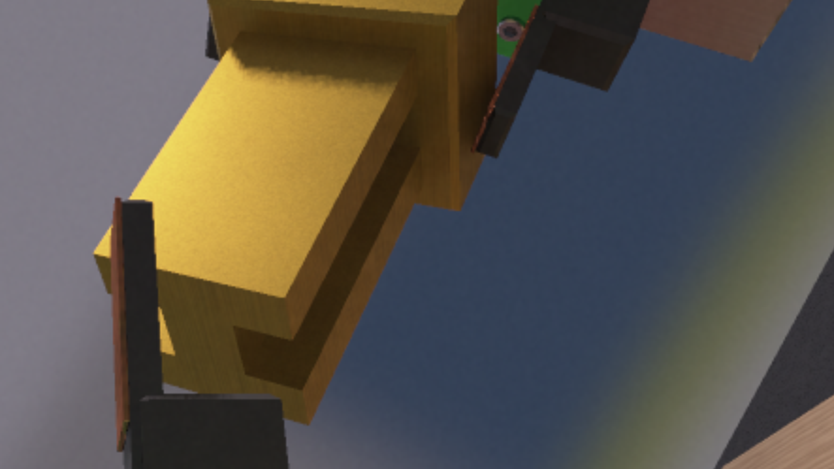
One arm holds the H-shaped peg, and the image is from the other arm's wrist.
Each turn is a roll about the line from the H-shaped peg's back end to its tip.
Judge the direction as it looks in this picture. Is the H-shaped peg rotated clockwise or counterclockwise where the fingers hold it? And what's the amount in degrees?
16° counterclockwise

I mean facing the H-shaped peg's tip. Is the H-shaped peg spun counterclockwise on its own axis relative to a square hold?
yes

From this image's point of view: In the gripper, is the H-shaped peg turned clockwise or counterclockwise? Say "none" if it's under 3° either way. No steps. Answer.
counterclockwise

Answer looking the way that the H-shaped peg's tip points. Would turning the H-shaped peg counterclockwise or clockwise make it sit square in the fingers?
counterclockwise
